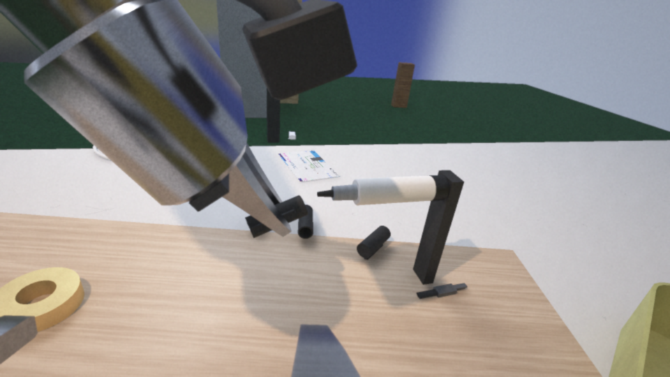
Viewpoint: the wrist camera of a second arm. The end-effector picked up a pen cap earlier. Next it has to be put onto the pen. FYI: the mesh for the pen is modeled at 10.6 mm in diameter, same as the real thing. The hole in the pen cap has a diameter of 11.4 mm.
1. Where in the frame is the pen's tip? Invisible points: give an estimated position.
(317, 194)
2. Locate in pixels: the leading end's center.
(303, 204)
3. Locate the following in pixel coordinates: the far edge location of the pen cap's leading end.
(301, 204)
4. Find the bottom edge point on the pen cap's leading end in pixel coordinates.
(307, 214)
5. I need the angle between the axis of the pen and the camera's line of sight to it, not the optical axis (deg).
77.2
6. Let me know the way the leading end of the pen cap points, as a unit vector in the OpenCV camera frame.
[0.89, -0.38, 0.26]
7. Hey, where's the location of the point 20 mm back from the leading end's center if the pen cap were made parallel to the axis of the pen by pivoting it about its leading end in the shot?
(272, 206)
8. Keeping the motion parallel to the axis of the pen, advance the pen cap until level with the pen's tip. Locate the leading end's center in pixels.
(316, 204)
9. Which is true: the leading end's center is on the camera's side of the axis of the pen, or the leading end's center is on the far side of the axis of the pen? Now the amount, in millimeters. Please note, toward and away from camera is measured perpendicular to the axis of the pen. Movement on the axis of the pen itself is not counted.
Can't tell exactly from this view: somewhere between 2.0 mm to the camera's side and 11.0 mm to the far side. A closer look or another angle would help.
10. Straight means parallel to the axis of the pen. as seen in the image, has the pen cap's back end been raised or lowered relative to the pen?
it's been lowered.
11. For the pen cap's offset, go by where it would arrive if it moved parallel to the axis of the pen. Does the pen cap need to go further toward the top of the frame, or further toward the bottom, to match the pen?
Further toward the top
